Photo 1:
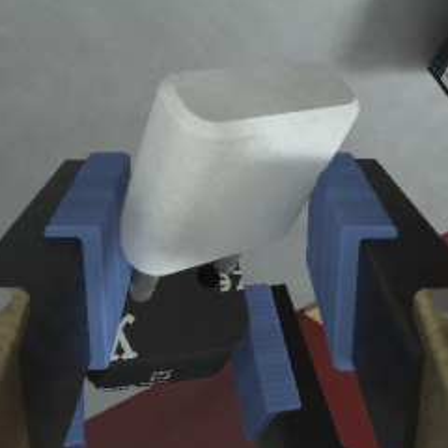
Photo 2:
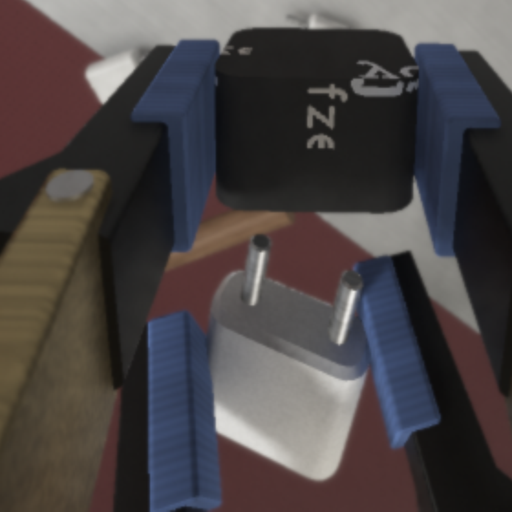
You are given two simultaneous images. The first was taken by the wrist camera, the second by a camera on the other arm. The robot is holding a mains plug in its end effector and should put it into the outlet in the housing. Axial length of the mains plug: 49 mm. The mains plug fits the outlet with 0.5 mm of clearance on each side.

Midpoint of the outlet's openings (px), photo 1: (167,280)
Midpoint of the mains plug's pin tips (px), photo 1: (183,279)
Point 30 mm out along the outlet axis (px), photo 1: (185,218)
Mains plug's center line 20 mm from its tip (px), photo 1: (212,214)
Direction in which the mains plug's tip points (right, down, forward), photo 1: [-0.29, 0.78, 0.56]
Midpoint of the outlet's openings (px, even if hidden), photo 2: (311,165)
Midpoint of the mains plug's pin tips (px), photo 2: (305,259)
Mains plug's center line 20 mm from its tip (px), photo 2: (289,331)
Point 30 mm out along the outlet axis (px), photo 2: (309,300)
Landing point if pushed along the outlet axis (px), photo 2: (307,182)
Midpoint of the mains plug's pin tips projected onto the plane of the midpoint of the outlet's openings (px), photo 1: (173,307)
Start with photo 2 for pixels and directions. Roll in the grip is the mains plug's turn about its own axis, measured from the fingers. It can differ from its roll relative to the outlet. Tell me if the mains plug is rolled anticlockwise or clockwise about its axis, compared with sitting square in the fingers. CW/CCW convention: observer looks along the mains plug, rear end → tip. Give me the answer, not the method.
Anticlockwise
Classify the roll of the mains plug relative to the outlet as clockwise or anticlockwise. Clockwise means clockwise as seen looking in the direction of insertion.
Anticlockwise
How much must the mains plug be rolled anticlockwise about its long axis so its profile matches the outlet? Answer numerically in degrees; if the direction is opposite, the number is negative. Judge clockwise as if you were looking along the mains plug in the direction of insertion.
-16.2
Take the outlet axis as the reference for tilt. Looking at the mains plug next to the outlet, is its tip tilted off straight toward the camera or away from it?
Its tip is tilted off toward the camera.
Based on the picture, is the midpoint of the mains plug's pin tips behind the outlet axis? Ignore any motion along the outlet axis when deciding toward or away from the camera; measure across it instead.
No
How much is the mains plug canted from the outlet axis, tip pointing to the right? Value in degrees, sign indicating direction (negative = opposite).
+9.1
